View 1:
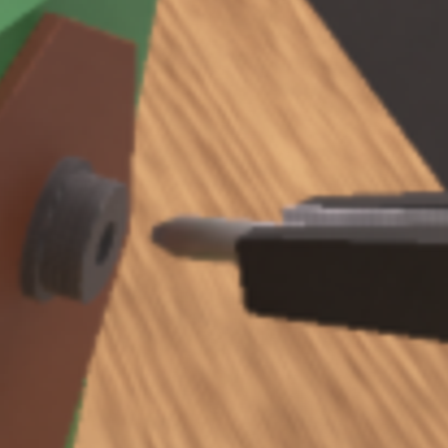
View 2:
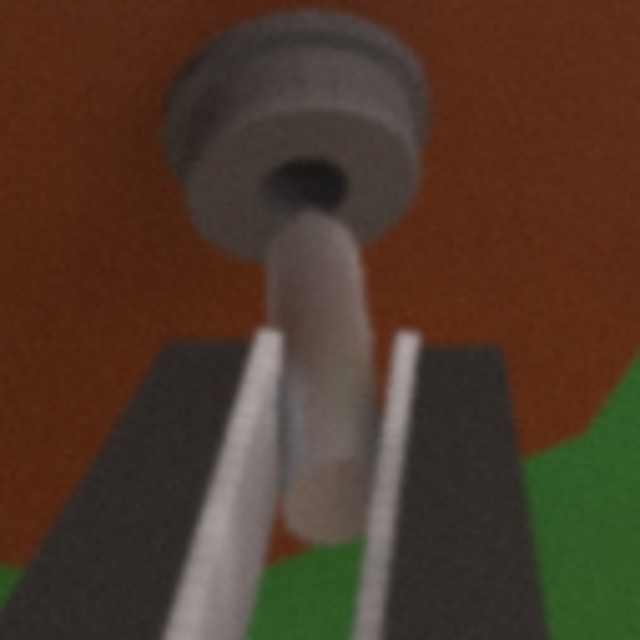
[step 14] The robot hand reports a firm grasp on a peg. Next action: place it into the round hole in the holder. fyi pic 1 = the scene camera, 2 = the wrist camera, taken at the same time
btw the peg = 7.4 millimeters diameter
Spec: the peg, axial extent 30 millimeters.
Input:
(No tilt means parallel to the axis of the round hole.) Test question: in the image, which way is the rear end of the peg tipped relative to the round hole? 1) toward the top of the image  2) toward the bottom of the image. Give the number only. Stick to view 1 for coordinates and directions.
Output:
1

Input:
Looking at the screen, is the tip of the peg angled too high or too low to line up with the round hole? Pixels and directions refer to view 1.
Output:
Too low

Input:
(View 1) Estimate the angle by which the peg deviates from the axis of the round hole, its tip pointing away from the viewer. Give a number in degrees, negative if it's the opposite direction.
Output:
4

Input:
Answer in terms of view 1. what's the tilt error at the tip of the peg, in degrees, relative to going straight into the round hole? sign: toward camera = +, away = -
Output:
-4°

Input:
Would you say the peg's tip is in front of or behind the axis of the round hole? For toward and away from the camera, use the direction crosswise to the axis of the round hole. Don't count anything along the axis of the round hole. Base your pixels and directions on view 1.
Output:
in front

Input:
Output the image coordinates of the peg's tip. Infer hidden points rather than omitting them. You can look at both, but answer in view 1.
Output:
(153, 234)

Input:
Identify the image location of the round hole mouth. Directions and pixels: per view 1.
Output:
(105, 244)

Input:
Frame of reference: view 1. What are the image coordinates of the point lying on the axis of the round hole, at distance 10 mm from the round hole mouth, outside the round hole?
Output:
(161, 261)

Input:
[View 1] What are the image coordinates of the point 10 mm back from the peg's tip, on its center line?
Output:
(212, 239)

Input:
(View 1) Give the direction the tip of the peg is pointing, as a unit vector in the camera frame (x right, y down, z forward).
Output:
[-0.85, -0.09, 0.52]

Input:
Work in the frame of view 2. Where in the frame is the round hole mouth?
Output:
(304, 189)

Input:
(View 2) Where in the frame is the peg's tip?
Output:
(308, 223)

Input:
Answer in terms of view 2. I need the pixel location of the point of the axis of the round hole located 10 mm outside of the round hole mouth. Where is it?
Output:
(311, 278)

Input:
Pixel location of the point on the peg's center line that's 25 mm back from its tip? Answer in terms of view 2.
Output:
(332, 447)

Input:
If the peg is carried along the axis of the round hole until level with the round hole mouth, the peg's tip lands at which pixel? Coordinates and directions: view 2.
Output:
(302, 156)

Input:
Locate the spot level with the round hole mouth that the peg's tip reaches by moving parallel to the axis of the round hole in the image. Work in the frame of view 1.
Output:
(110, 221)

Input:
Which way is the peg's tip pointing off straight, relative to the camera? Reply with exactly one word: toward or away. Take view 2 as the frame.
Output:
away
